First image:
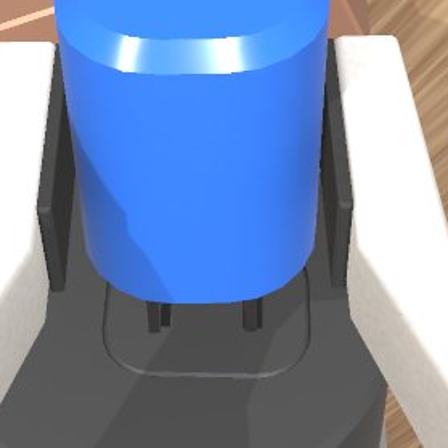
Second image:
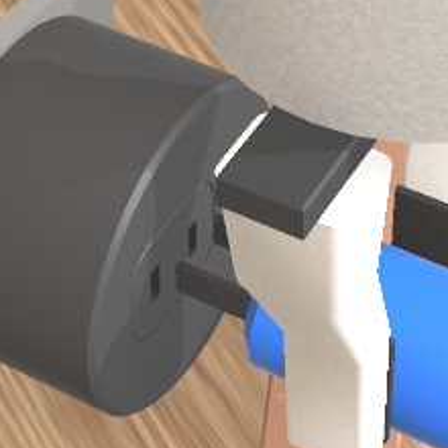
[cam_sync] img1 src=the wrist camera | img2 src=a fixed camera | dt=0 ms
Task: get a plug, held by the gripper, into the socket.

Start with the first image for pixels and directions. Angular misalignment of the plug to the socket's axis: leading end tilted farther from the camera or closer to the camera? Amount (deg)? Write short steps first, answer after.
If it were straight, the plug would be seen about 34° from end-on
It's seen about 35° from end-on
Its rear end leans 35 - 34 = 1° farther from the camera, so its leading end points closer to the camera
Final answer: 1° closer
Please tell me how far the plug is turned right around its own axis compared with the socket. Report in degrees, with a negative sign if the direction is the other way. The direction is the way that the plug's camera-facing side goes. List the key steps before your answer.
Across its leading end, its midline runs from (149, 314) to (255, 313)
Matched to the socket, that would run from (149, 312) to (255, 314)
So it's rolled about 2° right
Final answer: 2
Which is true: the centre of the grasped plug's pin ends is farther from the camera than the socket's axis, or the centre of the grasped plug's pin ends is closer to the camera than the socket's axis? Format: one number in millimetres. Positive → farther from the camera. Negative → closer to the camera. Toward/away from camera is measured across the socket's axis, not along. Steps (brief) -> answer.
The first image: leading end at (202, 313), socket at (207, 304)
The second image: leading end at (196, 250), socket at (174, 261)
Let g be the gap along the axis, d the offset away from the first image's camera, and s the offset to the right in the first image
s ≈ -0.6 mm
In the first image it looks -1.2 mm out along the axis: 0.57 g + 0.82 d = -1.2
In the second image it looks 2.8 mm out along the axis: 0.93 g + 0.29 d - 0.21 s = 2.8
Solving: g = 4.3 mm, d = -4.4 mm
Final answer: -4.4
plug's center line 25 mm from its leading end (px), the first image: (198, 192)
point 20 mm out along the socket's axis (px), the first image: (204, 212)
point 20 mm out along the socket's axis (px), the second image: (274, 304)
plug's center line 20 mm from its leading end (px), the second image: (298, 295)
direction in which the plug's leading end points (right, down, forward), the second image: [-0.84, -0.32, 0.43]
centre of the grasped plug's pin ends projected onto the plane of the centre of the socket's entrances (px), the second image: (175, 241)
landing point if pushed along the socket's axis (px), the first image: (203, 331)
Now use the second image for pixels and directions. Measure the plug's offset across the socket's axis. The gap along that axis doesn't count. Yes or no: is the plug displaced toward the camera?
Yes
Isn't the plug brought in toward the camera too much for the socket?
Yes
